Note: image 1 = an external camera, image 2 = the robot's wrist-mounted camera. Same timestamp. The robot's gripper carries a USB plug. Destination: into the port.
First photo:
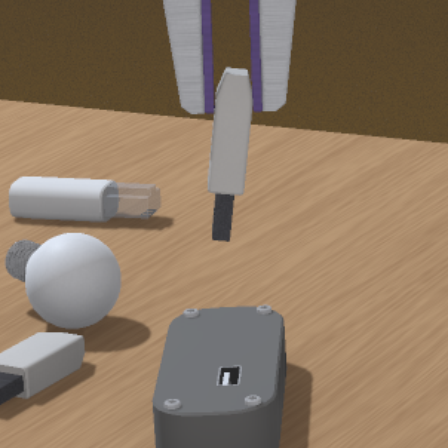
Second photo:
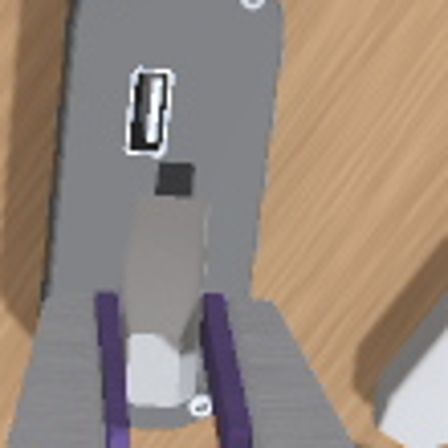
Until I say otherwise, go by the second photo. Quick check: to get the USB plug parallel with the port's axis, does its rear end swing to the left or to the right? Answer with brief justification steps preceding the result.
Tip at (174, 205)
30 mm back along its center line: (159, 318)
If it were straight, that would be at (202, 304)
The difference has a component of 44.9 px to the left
At about 8.98 px/mm, that's 44.9 / 8.98 = 5.0 mm
Its rear end leans asin(5.0 / 30) = 10° that way, so its tip points to the right
So: Right

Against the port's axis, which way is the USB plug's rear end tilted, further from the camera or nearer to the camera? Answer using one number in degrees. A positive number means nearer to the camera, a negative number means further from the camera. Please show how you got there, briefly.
Tip at (174, 205)
30 mm back along its center line: (159, 318)
If it were straight, that would be at (202, 304)
The difference has a component of 4.5 px further from the camera
At about 8.15 px/mm, that's 4.5 / 8.15 = 0.6 mm
Its rear end leans asin(0.6 / 30) = 1° that way, so its tip points nearer to the camera
So: -1

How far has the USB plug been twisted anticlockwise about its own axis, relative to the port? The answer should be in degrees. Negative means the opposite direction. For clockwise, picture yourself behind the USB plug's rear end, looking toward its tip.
3
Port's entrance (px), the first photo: (229, 375)
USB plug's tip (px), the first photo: (220, 235)
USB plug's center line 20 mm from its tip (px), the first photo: (228, 156)
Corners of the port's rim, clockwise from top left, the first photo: (221, 367), (240, 366), (237, 384), (218, 385)
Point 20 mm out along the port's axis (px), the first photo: (224, 300)
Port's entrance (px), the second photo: (148, 112)
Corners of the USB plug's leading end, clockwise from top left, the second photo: (159, 160), (195, 163), (189, 248), (154, 246)
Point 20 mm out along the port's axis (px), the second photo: (162, 159)
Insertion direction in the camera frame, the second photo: [-0.01, -0.32, 0.95]
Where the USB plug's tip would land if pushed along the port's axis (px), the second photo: (148, 111)
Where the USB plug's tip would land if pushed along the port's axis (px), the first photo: (229, 376)

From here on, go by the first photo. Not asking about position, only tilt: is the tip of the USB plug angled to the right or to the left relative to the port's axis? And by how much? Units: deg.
9° left

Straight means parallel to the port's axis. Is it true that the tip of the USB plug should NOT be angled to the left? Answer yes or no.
yes
